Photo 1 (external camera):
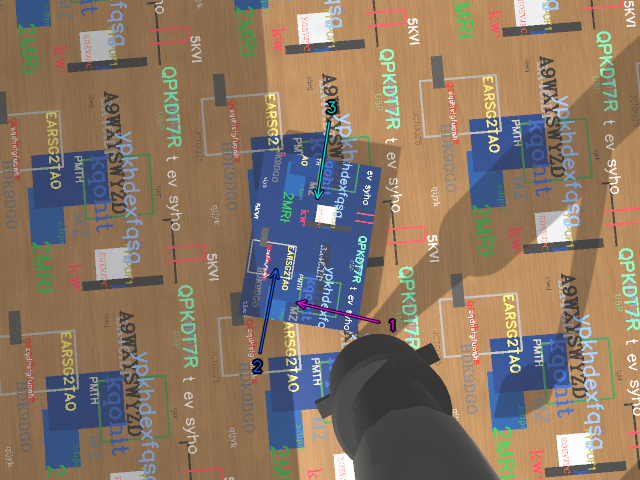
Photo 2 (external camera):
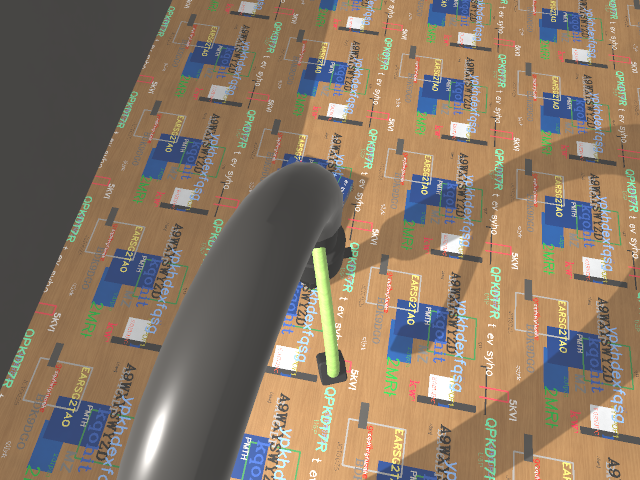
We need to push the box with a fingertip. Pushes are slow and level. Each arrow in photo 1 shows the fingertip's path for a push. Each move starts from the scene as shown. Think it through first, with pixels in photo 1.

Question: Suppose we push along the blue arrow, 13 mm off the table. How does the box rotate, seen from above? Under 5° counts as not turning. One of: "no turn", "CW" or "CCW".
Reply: Center of mass: [310, 240]
Path: [260, 352] to [276, 269]
Looking along the push, its line passes 27 mm left of the center of mass.
Pushing on the left turns it clockwise.
Answer: CW

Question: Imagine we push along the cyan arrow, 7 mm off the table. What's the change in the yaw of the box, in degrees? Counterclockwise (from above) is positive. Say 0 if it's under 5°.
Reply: Center of mass: [310, 240]
Path: [329, 121] to [317, 198]
The line of the push goes through the center of mass.
That leaves almost no lever to turn it.
Answer: 0
